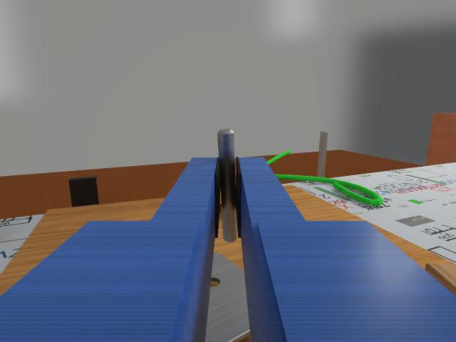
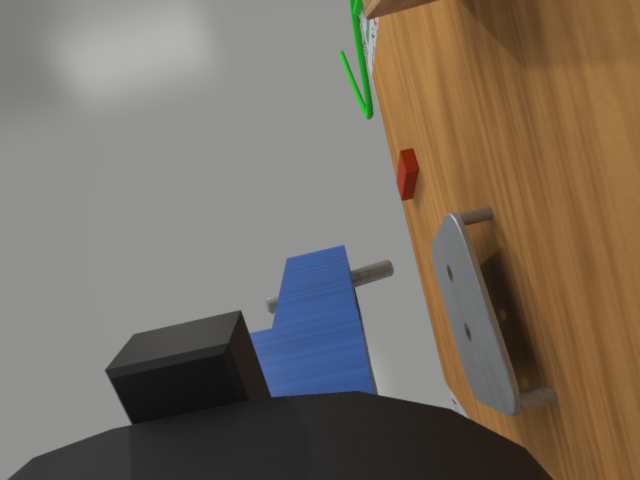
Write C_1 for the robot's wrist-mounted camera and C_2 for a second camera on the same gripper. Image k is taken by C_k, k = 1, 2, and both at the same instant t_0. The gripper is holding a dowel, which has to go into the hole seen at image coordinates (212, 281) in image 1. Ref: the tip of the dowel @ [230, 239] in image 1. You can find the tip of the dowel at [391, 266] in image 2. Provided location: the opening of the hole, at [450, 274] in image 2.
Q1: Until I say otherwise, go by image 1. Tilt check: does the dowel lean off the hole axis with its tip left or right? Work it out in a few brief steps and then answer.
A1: Tip at [230, 239]
50 mm back along its center line: [225, 138]
If it were straight, that would be at [230, 135]
The difference has a component of 5.0 px left
At about 2.31 px/mm, that's 5.0 / 2.31 = 2.2 mm
Its tail end leans asin(2.2 / 50) = 3° that way, so its tip points right
So: Right

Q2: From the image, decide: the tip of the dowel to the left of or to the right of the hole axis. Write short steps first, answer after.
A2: Tip at [230, 239], hole at [212, 281]
Gap along the axis ≈ 22.6 mm
Pushed straight in, it lands at [230, 281]
Its miss has a component of 17.6 px right
Scale that way ≈ 2.01 px/mm
Offset = 17.6 / 2.01 = 8.8 mm
So: Right

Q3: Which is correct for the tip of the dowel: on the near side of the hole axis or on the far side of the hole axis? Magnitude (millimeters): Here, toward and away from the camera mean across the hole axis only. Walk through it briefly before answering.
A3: Image 1: tip at [230, 239], hole at [212, 281]
Image 2: tip at [391, 266], hole at [450, 274]
Let g be the gap along the axis, d the offset away from image 1's camera, and s the offset to the right in image 1
s ≈ 8.8 mm
In image 1 it looks 18.8 mm out along the axis: 0.83 g + 0.56 d - 0.02 s = 18.8
In image 2 it looks 21.4 mm out along the axis: 0.98 g + 0.19 d - 0.09 s = 21.4
Solving: g = 22.6 mm, d = 0.5 mm
So: Far side, 0.5 mm

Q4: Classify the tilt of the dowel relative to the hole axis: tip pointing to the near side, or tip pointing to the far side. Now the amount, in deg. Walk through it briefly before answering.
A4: If it were straight, the dowel would be seen about 64° from end-on
It's seen about 57° from end-on
Its tail end leans 64 - 57 = 7° to the near side, so its tip points to the far side
So: Far side, 7°
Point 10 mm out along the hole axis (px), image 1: [212, 263]
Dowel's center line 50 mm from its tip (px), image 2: [275, 303]
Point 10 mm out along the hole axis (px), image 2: [426, 279]
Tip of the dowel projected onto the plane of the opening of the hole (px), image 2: [446, 254]

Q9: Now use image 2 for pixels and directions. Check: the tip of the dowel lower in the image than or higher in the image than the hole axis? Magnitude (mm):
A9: Higher, 8.2 mm

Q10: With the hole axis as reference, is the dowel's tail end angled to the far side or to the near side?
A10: Near side

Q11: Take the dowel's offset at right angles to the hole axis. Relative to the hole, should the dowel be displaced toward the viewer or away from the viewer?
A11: Away from the viewer

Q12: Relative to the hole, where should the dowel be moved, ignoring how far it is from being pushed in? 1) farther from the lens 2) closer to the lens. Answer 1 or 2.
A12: 1
